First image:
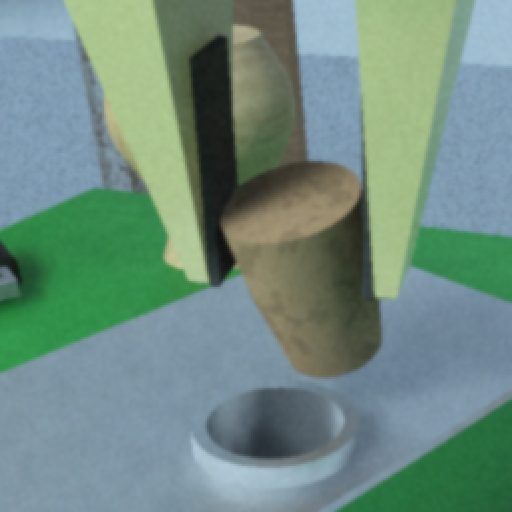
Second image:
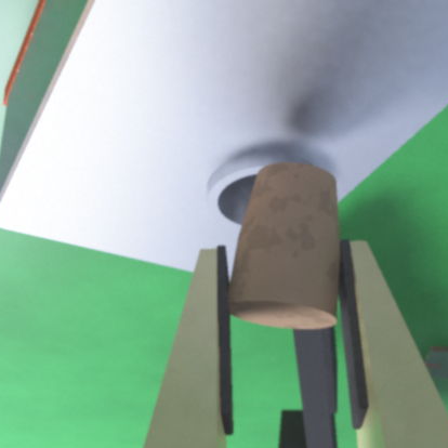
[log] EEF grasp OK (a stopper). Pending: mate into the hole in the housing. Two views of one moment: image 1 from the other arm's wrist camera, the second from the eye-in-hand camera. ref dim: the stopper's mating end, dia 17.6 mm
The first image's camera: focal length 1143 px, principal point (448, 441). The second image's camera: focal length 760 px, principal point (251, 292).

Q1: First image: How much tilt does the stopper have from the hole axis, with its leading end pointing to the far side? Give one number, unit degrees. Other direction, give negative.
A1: 10.2

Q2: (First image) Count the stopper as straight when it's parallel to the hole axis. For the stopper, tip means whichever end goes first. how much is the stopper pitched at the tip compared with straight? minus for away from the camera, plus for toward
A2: -10.2°

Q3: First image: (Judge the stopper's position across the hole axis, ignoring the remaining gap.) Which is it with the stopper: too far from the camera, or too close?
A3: Too far from the camera, 12 mm.

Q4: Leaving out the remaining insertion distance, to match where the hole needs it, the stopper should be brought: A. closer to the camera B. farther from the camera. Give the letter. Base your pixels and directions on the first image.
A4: A

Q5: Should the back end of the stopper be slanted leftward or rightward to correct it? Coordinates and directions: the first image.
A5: It should be slanted rightward.

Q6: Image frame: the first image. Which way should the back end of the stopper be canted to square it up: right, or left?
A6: It should be canted right.
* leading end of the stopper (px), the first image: (335, 346)
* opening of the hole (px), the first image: (275, 421)
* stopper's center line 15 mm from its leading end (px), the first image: (308, 260)
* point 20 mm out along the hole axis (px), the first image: (267, 286)
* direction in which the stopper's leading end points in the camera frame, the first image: [0.17, 0.70, 0.69]
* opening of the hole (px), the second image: (265, 202)
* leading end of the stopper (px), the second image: (296, 179)
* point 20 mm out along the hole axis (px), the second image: (270, 293)
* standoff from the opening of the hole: 5 mm
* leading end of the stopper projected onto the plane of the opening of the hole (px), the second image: (294, 156)
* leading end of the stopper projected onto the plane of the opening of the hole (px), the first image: (336, 376)

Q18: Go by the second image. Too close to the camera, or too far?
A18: Too close.

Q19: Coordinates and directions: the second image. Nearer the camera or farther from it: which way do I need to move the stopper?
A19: Farther from it.
